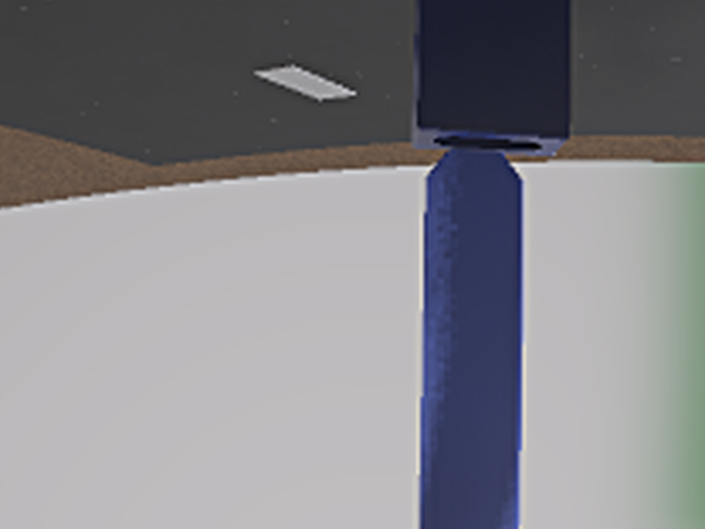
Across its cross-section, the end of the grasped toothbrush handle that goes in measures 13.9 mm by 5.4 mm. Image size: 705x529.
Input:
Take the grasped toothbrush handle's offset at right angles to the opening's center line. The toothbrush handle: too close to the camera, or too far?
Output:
Too far
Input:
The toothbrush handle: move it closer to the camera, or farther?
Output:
Closer
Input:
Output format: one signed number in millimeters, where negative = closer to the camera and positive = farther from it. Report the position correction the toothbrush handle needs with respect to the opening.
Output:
-5.5
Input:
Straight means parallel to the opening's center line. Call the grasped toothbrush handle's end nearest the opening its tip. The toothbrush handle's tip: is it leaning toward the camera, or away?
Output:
away
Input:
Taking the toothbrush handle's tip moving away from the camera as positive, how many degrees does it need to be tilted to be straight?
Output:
-8°
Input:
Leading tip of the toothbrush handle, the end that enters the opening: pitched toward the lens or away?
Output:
Away
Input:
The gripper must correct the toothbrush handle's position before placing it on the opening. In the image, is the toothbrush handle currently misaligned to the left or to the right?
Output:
To the left
